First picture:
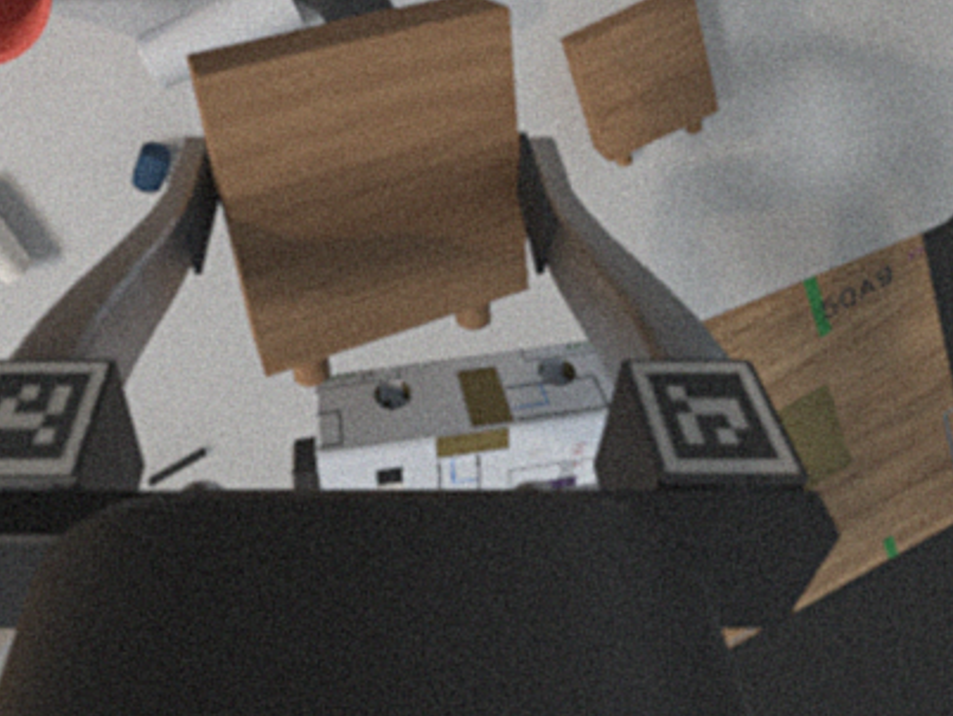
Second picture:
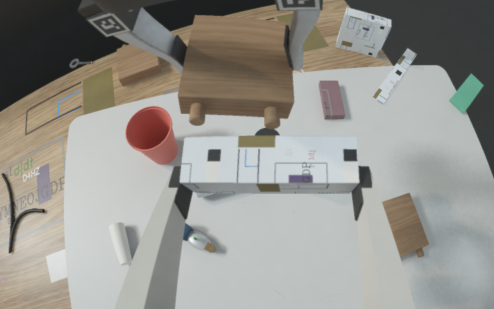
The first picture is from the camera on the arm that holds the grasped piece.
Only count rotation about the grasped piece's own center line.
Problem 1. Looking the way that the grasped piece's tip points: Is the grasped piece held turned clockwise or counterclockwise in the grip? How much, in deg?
counterclockwise, 19°
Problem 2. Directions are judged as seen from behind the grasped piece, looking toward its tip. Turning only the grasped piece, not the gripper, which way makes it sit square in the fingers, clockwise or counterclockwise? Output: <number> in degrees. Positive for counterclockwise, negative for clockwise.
-19
